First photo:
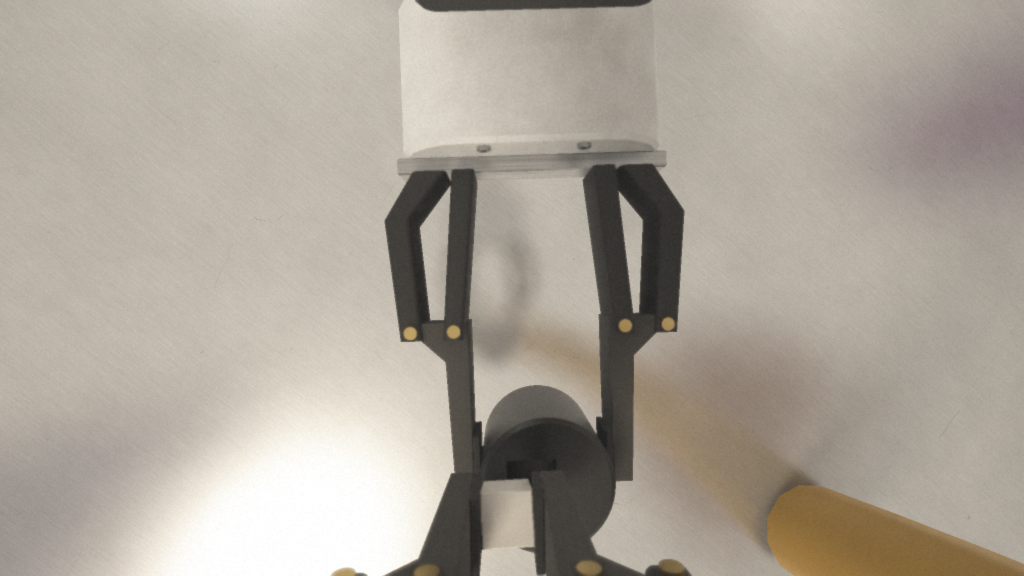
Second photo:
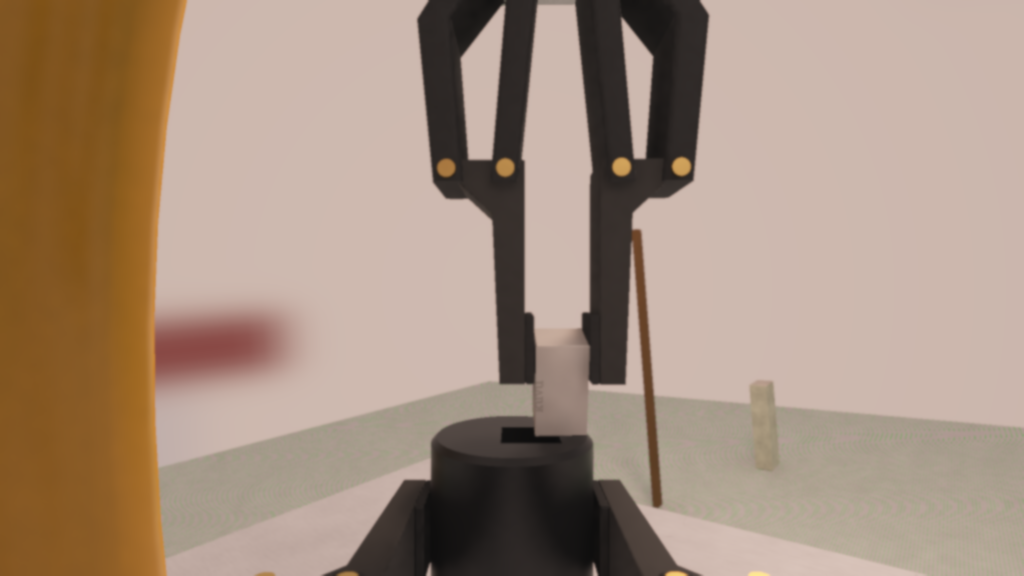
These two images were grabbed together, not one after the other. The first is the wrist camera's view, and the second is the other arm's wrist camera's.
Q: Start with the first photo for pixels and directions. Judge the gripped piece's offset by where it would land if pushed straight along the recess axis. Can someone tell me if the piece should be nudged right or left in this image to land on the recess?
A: It should be nudged right.

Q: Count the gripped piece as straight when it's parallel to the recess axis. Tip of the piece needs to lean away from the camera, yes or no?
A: No

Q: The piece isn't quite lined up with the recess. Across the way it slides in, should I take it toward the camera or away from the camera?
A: toward

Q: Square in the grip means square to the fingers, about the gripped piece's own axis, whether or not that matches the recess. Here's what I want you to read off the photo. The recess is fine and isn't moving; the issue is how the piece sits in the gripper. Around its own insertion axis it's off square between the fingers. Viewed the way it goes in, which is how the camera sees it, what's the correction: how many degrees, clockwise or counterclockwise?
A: 2 degrees clockwise
